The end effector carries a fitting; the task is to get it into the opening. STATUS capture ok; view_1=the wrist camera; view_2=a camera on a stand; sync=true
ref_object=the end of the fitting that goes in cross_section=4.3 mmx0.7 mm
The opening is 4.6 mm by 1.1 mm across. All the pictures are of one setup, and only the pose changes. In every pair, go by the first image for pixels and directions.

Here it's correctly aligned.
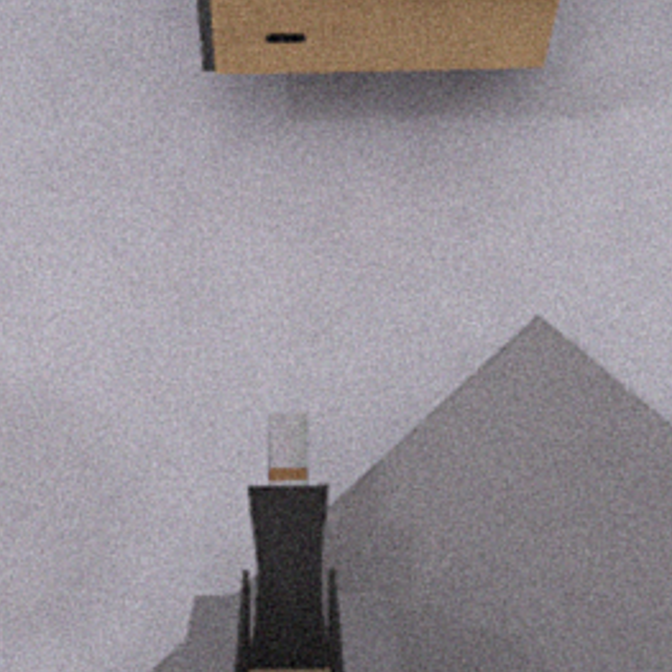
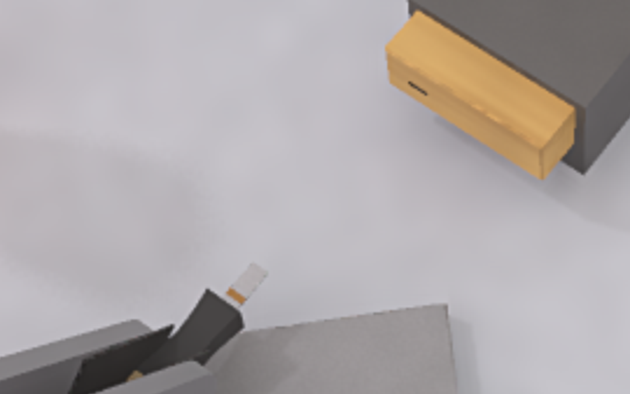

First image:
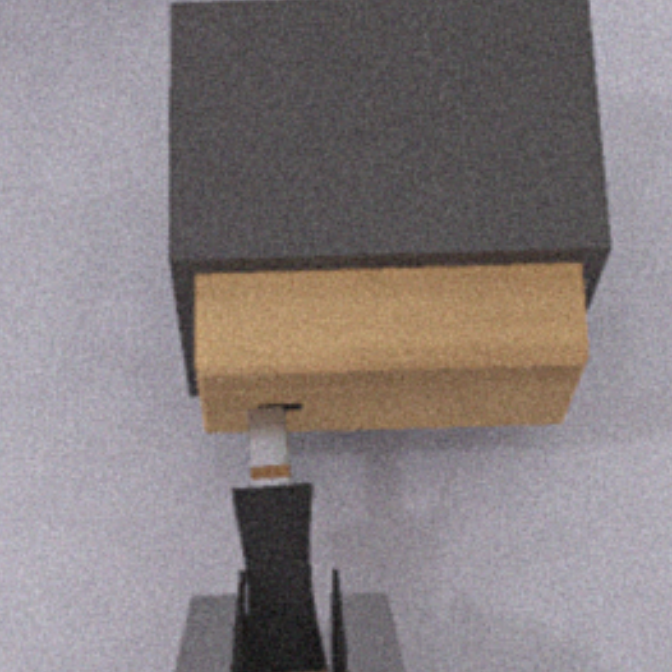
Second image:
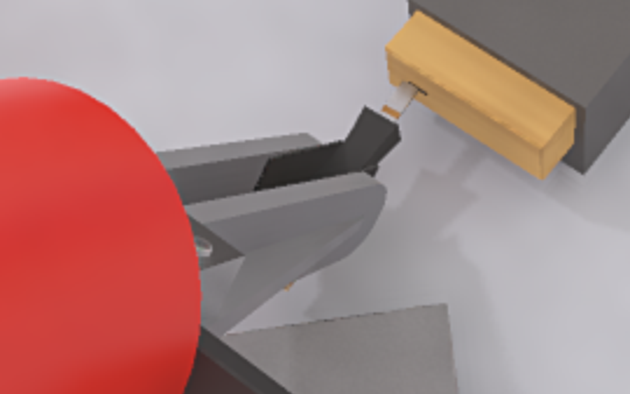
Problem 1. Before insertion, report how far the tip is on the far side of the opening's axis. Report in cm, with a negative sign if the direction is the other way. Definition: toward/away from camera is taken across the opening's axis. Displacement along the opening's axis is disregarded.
-0.03
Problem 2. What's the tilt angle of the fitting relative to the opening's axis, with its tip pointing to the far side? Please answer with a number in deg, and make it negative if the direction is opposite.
-3.2

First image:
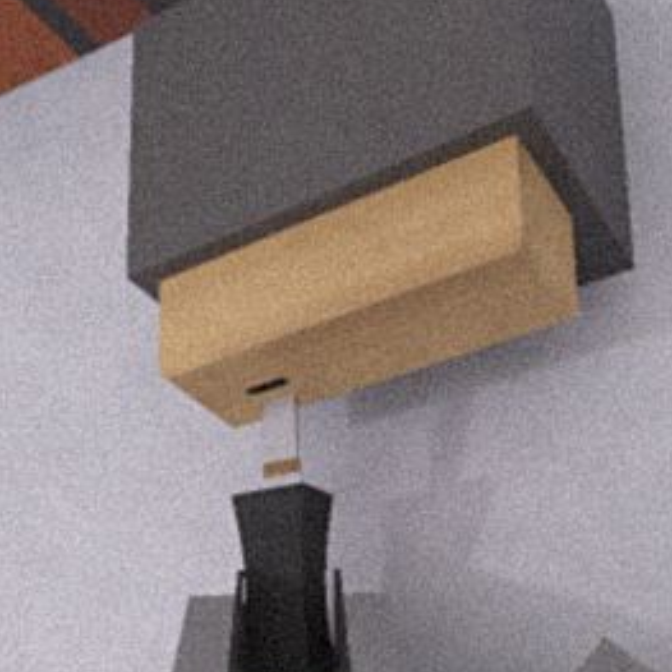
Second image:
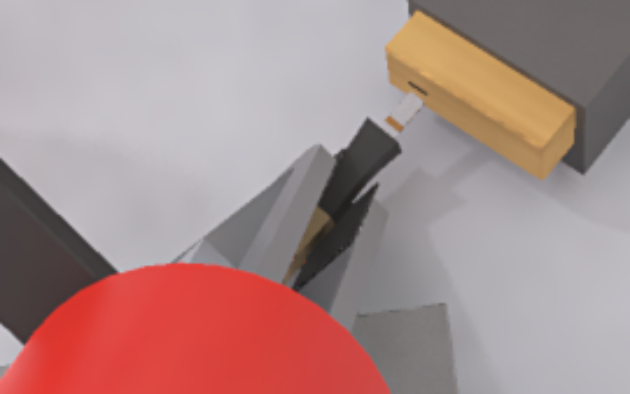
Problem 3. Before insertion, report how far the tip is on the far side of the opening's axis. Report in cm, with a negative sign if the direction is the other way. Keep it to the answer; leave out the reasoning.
0.03
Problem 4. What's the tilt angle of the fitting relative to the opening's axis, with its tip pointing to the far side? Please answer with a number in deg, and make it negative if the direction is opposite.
-12.2

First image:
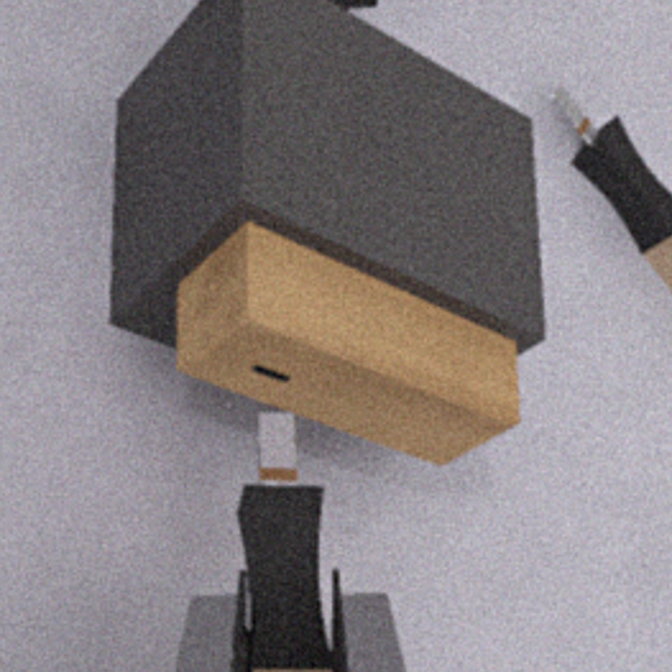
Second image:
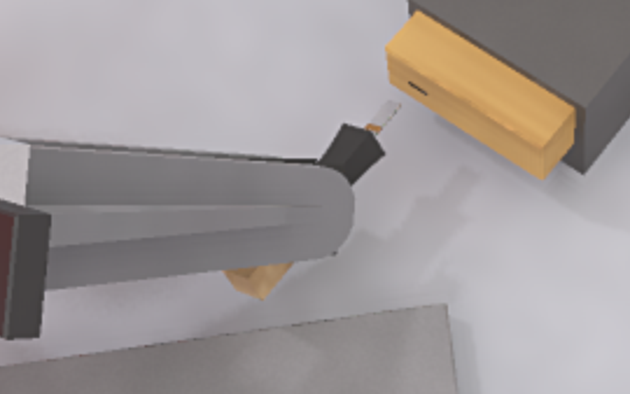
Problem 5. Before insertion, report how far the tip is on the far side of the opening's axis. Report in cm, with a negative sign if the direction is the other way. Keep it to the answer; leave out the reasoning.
-0.24
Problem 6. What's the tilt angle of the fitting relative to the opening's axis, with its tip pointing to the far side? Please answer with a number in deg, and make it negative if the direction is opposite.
-0.1
